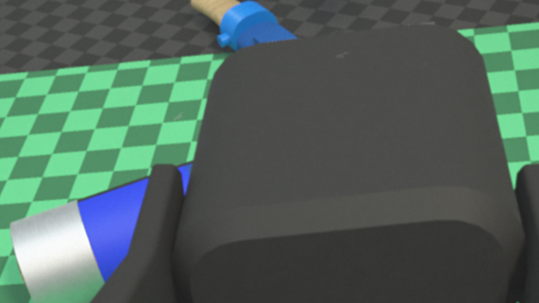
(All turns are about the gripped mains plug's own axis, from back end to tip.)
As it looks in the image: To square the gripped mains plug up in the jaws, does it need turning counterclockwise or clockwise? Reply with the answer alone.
Clockwise
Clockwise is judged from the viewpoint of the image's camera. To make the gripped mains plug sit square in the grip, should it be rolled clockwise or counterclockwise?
Clockwise
